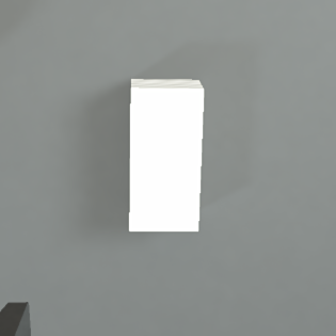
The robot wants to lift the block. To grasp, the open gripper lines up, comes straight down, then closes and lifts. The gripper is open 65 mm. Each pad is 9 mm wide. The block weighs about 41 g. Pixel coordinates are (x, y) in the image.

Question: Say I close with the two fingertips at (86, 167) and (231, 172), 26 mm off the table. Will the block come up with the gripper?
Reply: No
